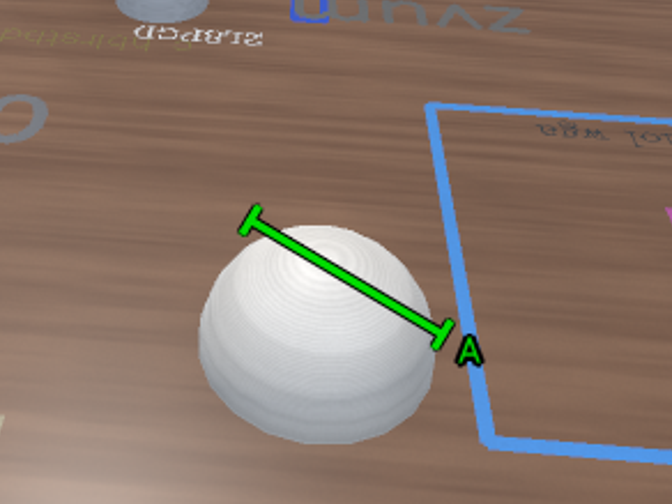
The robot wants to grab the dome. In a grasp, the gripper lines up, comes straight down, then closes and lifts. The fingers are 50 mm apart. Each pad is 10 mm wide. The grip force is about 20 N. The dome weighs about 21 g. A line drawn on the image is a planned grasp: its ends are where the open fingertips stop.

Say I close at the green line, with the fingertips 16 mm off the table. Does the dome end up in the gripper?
No
